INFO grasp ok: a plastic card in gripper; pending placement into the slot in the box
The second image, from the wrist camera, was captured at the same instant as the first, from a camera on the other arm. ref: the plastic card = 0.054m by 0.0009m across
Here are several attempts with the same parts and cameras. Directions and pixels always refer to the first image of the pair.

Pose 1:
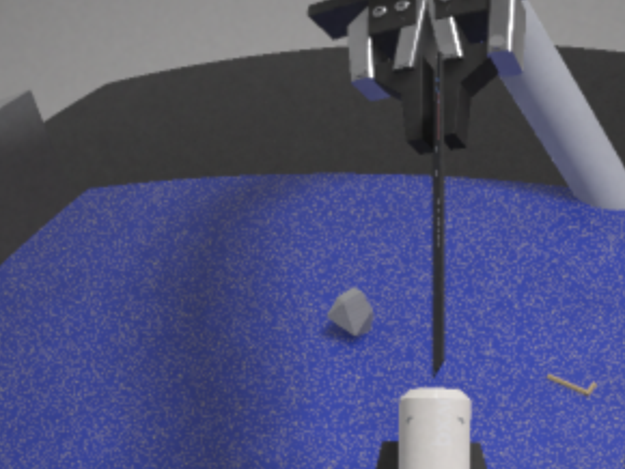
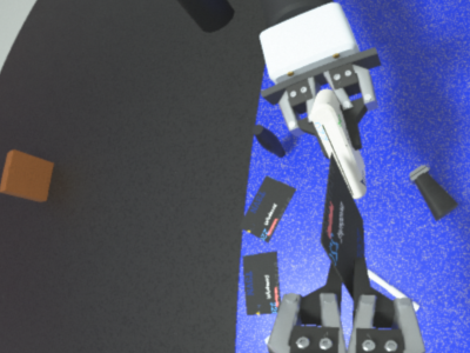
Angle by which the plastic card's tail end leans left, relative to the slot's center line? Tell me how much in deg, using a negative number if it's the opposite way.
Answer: 0
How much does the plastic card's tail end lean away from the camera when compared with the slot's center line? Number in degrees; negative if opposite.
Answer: -1
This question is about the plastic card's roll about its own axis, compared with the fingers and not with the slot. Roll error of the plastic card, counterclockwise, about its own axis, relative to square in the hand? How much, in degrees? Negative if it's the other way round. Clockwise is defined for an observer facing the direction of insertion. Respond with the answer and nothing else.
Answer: +24

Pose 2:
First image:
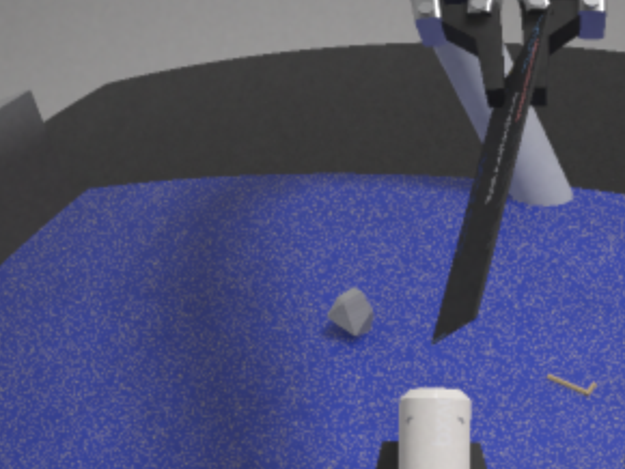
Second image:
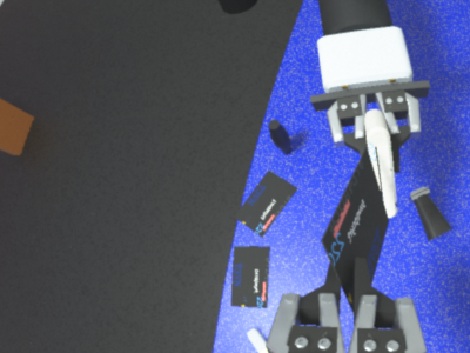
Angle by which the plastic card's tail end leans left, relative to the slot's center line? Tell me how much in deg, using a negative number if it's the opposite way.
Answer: -14
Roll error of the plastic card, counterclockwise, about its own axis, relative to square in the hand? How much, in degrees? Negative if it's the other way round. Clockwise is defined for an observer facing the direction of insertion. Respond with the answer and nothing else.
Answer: +20
